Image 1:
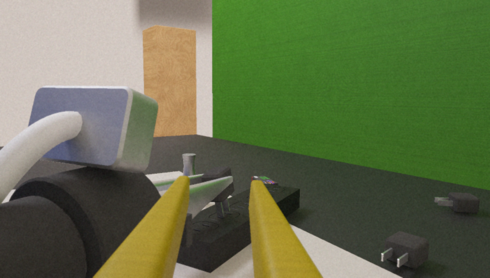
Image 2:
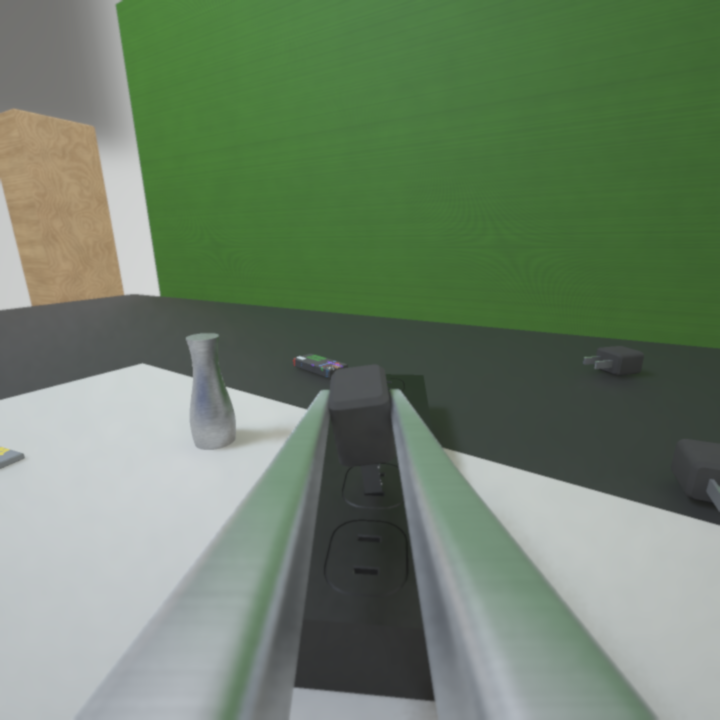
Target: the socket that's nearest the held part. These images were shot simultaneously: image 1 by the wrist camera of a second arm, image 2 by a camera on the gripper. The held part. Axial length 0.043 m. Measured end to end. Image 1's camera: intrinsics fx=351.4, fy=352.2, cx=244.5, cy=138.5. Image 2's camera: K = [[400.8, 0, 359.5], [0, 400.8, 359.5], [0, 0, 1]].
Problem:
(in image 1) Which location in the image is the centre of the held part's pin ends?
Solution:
x=223, y=213
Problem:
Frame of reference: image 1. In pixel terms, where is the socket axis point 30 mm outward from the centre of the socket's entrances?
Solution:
x=224, y=184
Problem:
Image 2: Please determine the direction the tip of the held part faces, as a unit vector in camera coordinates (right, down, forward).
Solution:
[0.14, 0.90, 0.42]
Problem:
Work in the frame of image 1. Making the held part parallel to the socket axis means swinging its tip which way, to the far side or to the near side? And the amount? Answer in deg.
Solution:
Near side, 4 degrees
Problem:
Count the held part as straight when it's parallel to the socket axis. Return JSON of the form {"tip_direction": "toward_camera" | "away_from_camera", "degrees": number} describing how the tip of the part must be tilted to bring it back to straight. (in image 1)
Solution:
{"tip_direction": "toward_camera", "degrees": 4}
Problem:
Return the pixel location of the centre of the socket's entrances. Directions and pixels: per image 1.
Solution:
x=224, y=215
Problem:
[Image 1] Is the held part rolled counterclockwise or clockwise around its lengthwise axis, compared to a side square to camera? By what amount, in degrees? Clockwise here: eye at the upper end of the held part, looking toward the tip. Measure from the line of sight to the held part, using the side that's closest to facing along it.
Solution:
Hard to tell from this view: somewhere between 53 degrees clockwise and 22 degrees clockwise. I'd look again from closer, or from another side.
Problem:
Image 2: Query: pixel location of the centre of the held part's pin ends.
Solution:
x=373, y=479
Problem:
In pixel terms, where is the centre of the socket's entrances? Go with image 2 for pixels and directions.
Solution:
x=375, y=483
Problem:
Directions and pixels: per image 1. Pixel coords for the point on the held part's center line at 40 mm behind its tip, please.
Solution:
x=216, y=173
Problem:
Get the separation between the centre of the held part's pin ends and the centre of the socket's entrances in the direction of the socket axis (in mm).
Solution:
1.5 mm
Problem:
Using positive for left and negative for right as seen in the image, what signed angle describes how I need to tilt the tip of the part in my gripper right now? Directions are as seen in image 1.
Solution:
10°
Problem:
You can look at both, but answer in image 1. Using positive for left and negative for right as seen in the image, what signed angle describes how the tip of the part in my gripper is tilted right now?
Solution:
-10°
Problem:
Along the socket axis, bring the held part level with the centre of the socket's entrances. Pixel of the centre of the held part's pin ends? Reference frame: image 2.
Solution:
x=373, y=483
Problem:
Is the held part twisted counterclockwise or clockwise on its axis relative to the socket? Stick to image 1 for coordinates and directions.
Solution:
Counterclockwise
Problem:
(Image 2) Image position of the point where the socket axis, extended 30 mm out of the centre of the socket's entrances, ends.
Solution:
x=375, y=411
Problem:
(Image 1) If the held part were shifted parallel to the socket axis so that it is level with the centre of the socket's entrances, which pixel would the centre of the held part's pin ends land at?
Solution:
x=223, y=215
